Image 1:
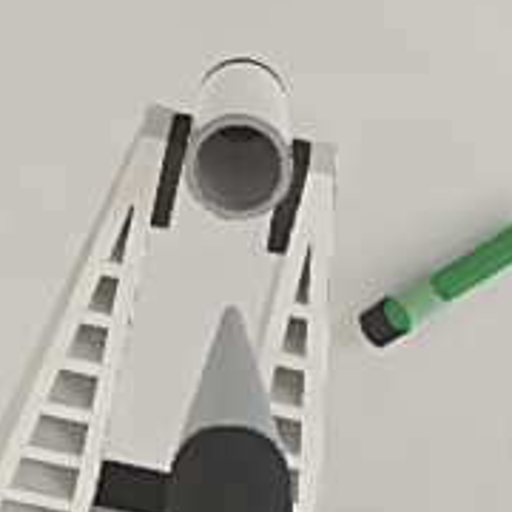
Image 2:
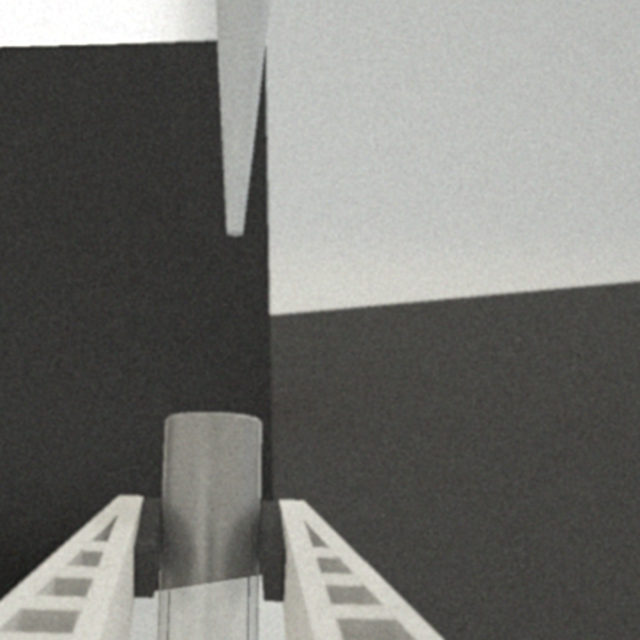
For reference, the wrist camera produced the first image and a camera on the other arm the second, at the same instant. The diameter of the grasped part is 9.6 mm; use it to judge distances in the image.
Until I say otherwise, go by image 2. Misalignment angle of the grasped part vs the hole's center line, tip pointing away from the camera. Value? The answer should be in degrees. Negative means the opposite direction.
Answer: 1

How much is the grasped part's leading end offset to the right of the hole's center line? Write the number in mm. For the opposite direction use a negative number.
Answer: 2.2

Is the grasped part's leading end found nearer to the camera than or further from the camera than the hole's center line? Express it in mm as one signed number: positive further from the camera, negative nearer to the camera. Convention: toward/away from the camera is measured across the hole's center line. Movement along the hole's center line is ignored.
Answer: -11.2

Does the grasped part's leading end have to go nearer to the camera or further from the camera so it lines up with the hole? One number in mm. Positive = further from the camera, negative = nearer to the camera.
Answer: 11.2
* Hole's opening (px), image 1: (237, 168)
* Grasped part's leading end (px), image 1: (231, 314)
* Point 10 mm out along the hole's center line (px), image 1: (237, 185)
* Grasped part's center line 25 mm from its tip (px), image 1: (230, 391)
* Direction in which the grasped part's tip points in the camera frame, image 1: [0.02, -0.22, 0.97]
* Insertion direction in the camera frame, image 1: [0.03, -0.21, 0.98]
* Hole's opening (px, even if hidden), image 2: (213, 419)
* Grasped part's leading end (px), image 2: (234, 233)
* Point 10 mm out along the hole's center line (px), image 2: (215, 346)
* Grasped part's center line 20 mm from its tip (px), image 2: (239, 89)
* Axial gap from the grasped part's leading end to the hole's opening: 22.1 mm
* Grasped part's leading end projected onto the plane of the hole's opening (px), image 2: (231, 406)
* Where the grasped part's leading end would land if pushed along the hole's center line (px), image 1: (234, 264)
